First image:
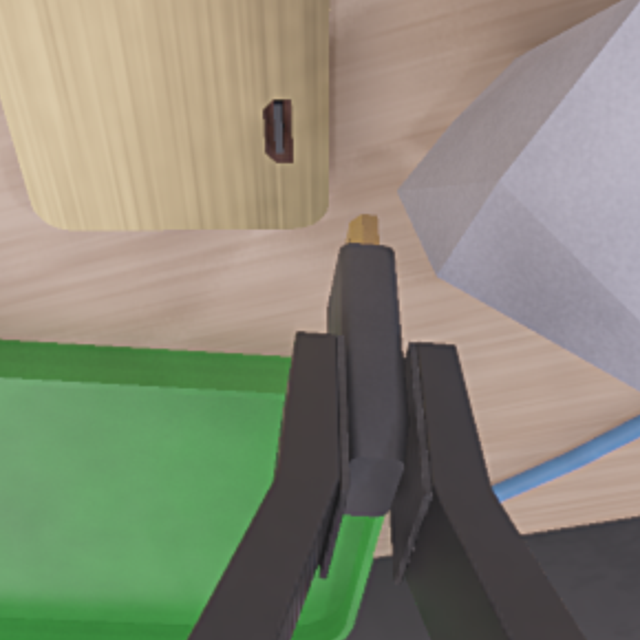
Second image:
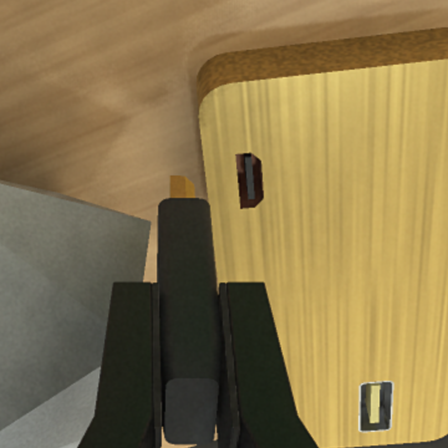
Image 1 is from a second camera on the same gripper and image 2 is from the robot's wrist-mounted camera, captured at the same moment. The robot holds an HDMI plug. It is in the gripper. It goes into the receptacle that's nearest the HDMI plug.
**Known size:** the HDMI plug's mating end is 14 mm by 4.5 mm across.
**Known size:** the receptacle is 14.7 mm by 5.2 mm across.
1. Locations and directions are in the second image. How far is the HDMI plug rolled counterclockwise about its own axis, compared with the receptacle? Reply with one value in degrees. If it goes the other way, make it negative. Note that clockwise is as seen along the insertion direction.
-8
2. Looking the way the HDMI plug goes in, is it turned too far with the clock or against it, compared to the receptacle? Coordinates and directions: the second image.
With it
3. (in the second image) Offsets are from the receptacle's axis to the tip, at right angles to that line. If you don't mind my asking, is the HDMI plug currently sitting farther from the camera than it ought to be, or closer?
closer
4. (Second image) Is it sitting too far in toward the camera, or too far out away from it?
Too far in toward the camera
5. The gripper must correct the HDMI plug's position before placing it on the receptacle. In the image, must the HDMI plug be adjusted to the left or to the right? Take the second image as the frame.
To the right
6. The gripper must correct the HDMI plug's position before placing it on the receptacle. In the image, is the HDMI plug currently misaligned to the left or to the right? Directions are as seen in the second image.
To the left
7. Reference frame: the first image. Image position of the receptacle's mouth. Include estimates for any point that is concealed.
(278, 132)
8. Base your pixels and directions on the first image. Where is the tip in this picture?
(357, 242)
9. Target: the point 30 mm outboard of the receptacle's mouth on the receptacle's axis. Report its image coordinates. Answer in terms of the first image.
(273, 252)
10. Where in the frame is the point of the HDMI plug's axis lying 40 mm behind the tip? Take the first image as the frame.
(367, 440)
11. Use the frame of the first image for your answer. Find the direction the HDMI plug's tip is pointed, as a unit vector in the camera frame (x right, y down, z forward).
[0.00, -0.69, 0.72]
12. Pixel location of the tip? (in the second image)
(181, 204)
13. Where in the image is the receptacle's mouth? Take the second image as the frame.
(250, 180)
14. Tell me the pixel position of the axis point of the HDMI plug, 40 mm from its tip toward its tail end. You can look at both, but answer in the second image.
(189, 371)
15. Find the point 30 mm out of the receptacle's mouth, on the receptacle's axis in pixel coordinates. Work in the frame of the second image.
(265, 282)
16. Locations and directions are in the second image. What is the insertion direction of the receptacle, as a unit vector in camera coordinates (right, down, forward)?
[0.01, -0.60, 0.80]
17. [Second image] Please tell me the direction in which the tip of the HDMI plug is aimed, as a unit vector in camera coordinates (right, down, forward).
[0.01, -0.60, 0.80]
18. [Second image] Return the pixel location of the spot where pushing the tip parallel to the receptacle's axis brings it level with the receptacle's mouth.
(178, 148)
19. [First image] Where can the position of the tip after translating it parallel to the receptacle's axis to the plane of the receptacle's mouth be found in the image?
(354, 174)
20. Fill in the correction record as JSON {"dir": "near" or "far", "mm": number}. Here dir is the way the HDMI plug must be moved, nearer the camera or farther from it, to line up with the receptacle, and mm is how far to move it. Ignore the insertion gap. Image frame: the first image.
{"dir": "near", "mm": 10.1}
